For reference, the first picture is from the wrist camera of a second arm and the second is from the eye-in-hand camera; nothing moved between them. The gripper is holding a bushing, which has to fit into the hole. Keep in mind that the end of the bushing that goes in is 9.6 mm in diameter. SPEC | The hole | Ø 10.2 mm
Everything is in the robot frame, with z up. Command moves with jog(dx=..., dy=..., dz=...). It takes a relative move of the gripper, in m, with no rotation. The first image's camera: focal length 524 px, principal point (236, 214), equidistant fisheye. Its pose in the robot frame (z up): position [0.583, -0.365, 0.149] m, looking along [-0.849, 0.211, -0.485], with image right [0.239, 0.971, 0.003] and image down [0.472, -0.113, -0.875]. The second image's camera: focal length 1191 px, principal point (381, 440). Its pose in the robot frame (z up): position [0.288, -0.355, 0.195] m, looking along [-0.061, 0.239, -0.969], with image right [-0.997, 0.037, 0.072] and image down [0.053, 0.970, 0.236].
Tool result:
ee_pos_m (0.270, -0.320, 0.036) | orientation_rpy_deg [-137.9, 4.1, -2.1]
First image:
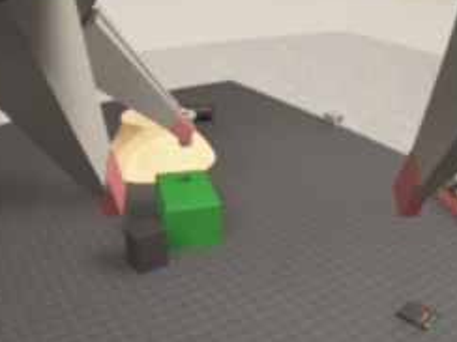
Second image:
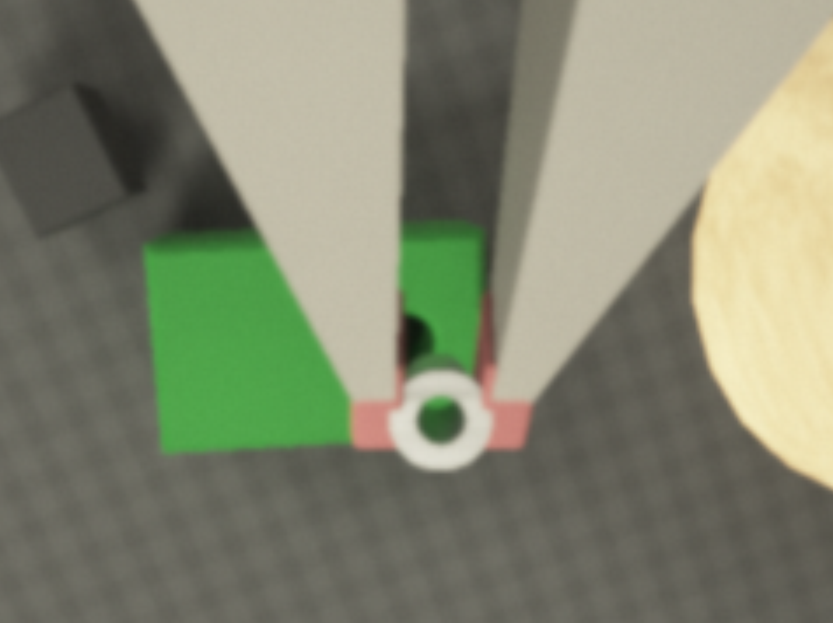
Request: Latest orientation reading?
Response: [-137.9, 4.1, -2.1]
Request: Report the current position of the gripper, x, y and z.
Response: (0.270, -0.320, 0.036)
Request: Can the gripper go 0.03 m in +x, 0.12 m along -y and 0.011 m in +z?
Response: jog(dx=0.030, dy=-0.120, dz=0.011)
